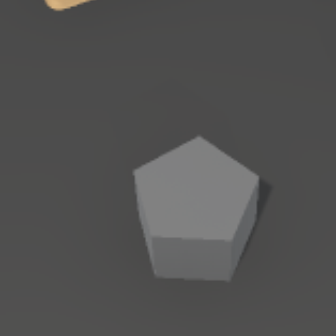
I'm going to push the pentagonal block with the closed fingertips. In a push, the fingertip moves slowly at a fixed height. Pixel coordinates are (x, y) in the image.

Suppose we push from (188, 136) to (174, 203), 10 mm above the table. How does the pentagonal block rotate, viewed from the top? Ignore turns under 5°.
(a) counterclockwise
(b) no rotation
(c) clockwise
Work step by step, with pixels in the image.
In the image, it goes mostly down.
The center of mass is at (195, 213). Projected to the push's height, it's at (195, 220).
The push's line passes left of the center of mass.
Pushing down, left of the center of mass, turns it counterclockwise.
Answer: a
